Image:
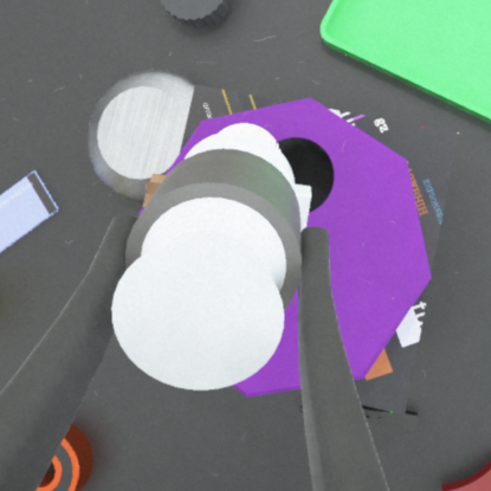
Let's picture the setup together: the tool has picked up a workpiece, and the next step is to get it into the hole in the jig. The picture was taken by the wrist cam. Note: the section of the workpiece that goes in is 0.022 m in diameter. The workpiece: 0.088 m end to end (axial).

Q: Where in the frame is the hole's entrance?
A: (295, 176)

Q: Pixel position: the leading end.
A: (244, 158)

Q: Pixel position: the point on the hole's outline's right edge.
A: (334, 175)

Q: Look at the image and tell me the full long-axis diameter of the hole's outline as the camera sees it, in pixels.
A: 78

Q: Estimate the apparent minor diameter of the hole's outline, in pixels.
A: 77

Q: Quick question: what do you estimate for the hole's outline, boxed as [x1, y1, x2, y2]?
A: [257, 137, 334, 215]

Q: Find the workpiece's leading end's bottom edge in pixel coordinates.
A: (245, 190)

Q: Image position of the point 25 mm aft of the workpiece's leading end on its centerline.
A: (236, 185)

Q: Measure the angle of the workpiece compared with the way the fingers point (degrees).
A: 14

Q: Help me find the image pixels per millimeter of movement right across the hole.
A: 3.2

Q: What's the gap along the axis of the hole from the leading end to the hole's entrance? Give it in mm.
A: Unclear when looking along the axis: probably 0 to 19 mm. A look from the side would settle it.

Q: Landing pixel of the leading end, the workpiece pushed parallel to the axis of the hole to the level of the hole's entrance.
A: (250, 160)

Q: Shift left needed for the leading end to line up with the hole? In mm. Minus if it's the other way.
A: -14.3

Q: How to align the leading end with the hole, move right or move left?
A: right

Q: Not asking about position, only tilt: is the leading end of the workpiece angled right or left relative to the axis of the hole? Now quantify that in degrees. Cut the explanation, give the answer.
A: 9° left

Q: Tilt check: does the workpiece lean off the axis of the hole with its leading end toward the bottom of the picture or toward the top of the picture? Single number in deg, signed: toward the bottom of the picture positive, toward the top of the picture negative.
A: -23

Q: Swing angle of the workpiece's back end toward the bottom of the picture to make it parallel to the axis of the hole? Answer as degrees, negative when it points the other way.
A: -23

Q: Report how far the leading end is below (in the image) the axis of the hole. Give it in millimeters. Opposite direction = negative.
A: -5.1

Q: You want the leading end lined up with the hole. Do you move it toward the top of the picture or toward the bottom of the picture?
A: down
